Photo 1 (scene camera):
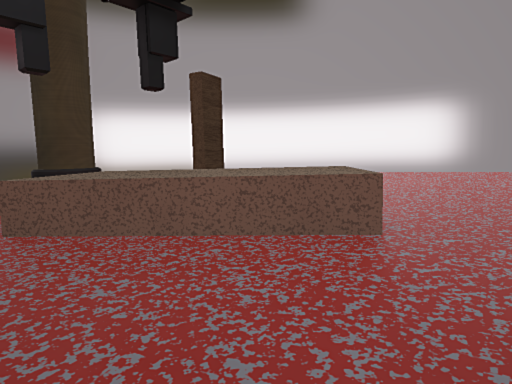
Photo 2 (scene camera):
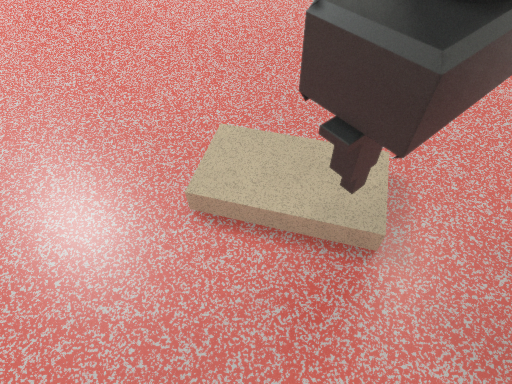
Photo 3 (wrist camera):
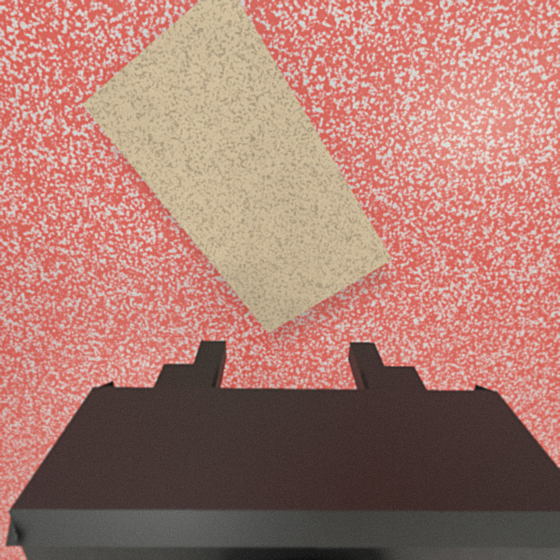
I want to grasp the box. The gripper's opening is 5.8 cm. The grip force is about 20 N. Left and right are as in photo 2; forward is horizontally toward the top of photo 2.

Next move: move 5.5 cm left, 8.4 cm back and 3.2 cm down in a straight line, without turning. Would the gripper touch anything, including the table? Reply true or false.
false
